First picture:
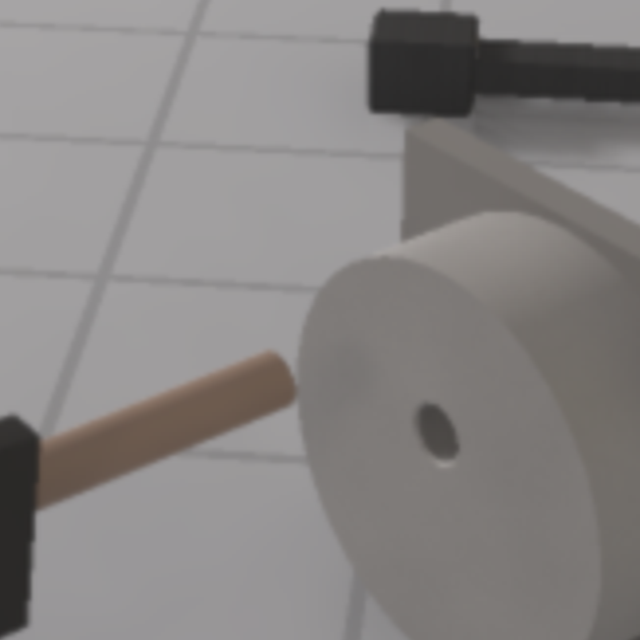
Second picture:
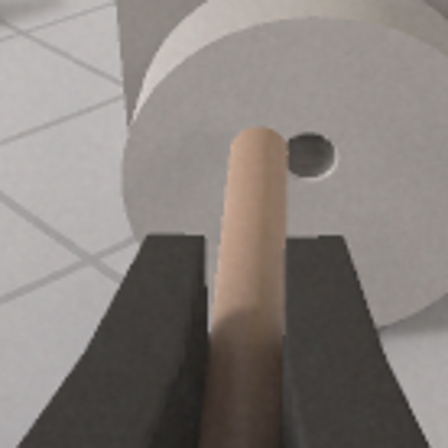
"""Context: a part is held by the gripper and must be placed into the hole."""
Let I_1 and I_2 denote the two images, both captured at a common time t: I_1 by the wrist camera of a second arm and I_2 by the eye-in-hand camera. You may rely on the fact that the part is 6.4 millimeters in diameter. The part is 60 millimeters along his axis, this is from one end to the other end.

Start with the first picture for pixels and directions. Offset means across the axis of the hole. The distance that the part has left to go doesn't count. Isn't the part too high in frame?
Yes

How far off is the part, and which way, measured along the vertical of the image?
12.0 mm toward the top

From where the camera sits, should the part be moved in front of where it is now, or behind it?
behind

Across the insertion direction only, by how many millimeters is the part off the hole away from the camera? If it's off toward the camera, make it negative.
-3.1 mm
